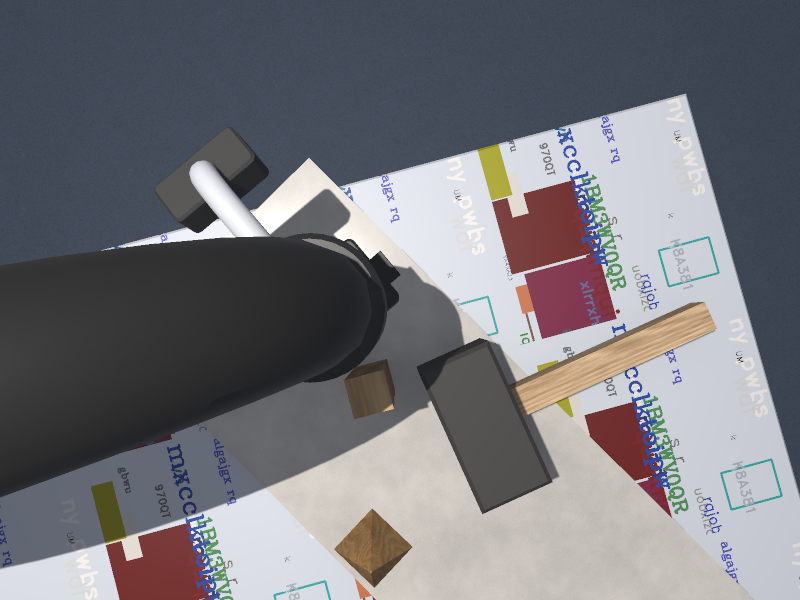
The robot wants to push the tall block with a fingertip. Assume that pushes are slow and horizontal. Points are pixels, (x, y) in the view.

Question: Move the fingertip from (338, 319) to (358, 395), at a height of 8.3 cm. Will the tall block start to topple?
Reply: Yes.
